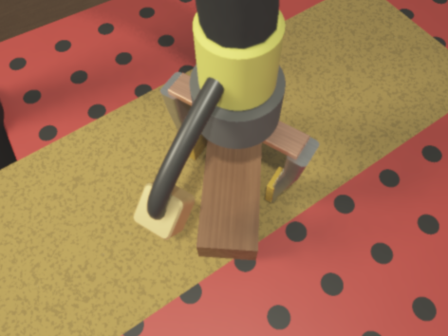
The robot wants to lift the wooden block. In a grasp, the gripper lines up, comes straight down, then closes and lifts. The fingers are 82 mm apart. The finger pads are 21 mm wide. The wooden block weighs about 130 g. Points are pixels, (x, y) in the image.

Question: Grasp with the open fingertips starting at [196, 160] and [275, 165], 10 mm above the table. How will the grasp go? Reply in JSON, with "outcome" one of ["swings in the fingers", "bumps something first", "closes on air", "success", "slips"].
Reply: {"outcome": "success"}
